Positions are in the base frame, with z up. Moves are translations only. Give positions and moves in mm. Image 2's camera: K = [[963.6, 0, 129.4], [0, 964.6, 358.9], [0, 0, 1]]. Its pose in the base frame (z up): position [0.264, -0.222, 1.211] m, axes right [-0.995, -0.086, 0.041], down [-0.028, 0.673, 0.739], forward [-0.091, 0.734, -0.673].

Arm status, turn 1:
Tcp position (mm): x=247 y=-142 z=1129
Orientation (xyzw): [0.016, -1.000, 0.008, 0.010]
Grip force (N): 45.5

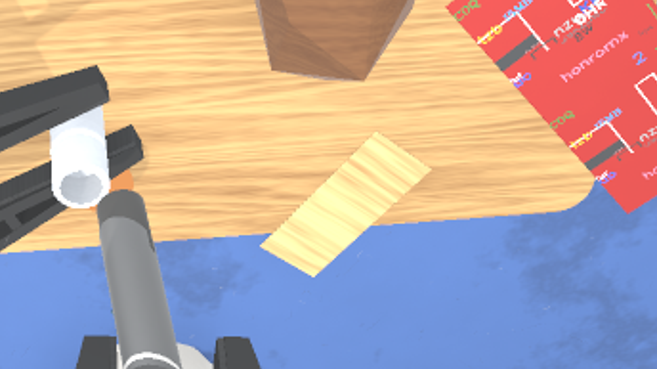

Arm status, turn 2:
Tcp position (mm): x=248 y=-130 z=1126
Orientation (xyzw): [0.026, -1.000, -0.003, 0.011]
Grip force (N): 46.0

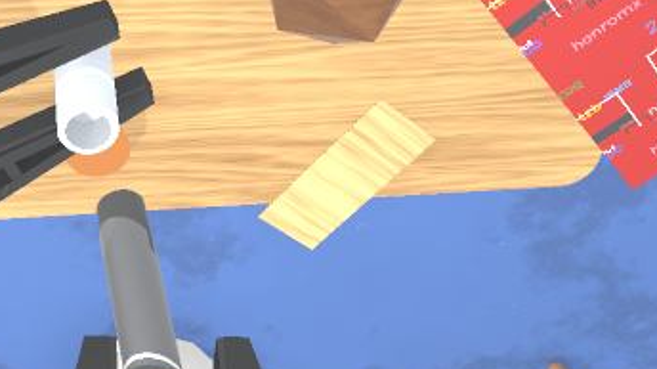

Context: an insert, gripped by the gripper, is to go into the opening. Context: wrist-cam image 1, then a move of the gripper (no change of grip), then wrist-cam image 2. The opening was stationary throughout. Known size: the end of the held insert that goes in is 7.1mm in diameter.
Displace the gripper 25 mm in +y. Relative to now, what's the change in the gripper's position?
x=0 y=25 z=0

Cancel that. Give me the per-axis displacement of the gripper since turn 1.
x=1 y=12 z=-3

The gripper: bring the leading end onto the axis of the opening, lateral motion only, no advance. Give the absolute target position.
x=252 y=-130 z=1126
